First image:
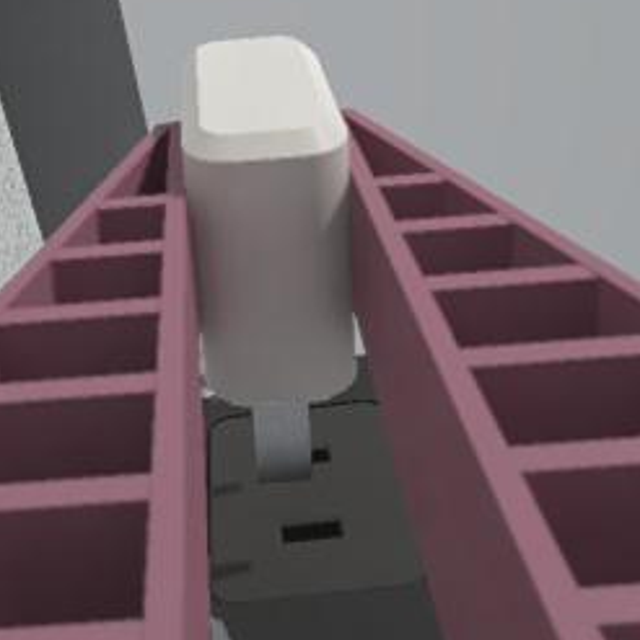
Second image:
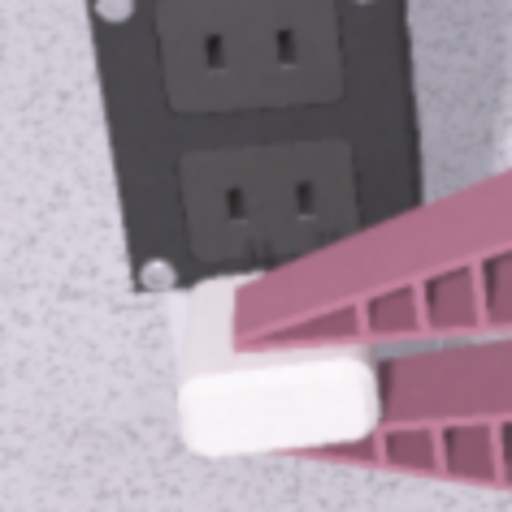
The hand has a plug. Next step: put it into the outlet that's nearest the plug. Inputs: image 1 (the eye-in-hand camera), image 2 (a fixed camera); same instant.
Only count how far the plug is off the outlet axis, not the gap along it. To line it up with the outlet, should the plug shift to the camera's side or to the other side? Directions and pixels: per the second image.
the camera's side
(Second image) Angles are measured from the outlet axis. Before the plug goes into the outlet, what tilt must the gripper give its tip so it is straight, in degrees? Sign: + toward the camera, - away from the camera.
+4.6°
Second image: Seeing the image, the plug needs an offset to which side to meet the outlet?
The left
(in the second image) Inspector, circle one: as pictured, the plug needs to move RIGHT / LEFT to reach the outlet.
Left
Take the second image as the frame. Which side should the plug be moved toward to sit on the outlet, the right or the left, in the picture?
left
